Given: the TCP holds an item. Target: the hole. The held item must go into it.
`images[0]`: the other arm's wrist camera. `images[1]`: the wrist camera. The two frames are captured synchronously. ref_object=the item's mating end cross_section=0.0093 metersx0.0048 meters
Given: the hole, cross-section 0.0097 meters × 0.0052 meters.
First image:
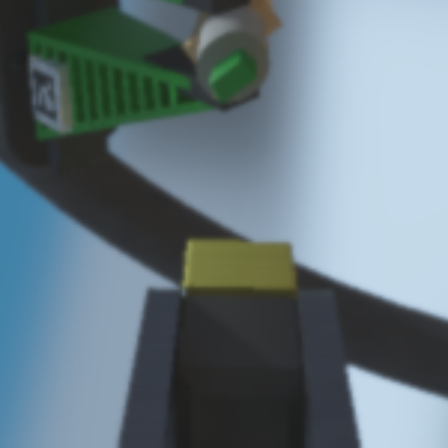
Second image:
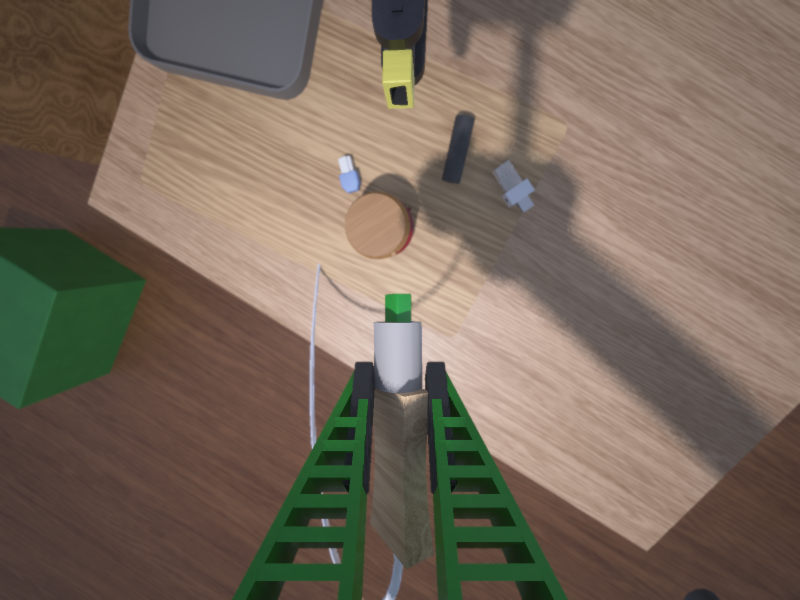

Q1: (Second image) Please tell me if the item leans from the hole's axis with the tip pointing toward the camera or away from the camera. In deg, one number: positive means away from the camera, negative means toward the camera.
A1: 0.3
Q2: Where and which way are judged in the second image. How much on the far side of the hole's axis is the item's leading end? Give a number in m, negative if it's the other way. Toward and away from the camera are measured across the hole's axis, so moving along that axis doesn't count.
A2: -0.0017
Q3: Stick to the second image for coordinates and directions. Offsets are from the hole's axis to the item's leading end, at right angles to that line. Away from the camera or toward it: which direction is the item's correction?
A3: Away from the camera.
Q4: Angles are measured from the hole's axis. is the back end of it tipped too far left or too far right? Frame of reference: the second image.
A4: right
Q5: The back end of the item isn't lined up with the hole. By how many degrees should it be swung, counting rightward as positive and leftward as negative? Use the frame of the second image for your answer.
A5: -2.1°
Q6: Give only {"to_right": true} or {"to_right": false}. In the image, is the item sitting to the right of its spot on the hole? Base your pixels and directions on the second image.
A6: {"to_right": true}
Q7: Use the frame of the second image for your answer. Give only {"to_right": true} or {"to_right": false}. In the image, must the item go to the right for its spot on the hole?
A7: {"to_right": false}
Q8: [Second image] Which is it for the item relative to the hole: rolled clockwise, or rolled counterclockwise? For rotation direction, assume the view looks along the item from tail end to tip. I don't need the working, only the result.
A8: clockwise
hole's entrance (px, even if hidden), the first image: (240, 273)
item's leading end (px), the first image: (232, 81)
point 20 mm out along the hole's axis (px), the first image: (240, 190)
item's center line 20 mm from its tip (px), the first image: (233, 48)
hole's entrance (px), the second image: (398, 96)
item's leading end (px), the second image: (397, 294)
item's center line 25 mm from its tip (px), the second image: (398, 376)
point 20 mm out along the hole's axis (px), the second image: (397, 159)
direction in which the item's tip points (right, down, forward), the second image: [-0.01, -1.00, 0.03]
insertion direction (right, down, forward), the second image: [0.02, -1.00, 0.02]
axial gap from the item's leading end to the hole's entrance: 0.0623 m
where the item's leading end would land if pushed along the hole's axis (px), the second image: (401, 92)
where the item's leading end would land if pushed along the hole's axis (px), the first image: (227, 281)
